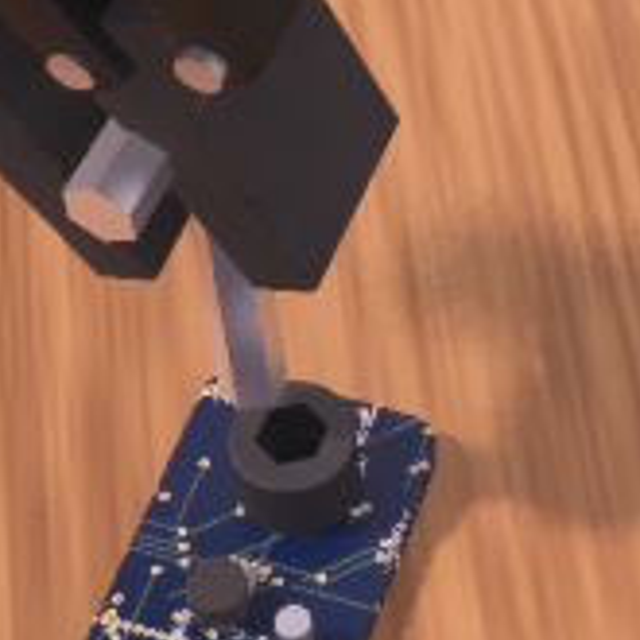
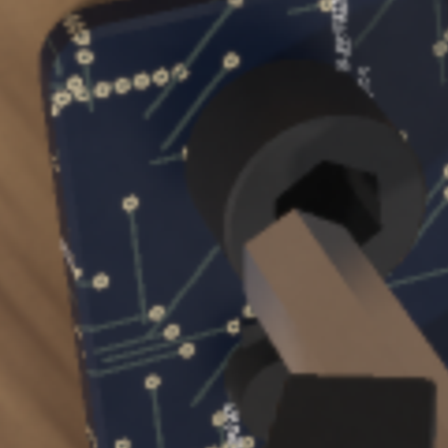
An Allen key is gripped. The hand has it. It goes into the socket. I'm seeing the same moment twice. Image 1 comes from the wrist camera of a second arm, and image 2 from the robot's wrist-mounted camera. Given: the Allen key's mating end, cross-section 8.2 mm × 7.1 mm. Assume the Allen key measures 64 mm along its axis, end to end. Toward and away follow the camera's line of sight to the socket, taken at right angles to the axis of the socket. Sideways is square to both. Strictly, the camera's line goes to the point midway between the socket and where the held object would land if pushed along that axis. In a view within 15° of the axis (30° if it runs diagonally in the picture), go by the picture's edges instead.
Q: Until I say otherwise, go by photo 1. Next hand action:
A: Twist the Allen key 4° counterclockwise, as seen from its tail end. Shift the Allen key 4 mm right and 3 mm toward the camera. Then push it straight in.
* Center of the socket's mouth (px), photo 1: [291, 433]
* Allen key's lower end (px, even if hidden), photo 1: [253, 384]
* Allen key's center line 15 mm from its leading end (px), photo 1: [241, 312]
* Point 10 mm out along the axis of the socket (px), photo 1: [284, 388]
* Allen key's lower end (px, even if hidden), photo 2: [293, 259]
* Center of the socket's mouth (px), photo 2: [328, 215]
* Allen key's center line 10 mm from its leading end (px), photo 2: [338, 327]
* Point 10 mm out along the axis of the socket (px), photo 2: [373, 278]
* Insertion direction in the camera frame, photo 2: [-0.42, -0.30, 0.85]
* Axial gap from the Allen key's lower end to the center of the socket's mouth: 7 mm
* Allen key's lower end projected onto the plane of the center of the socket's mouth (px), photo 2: [264, 216]
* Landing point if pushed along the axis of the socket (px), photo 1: [258, 415]
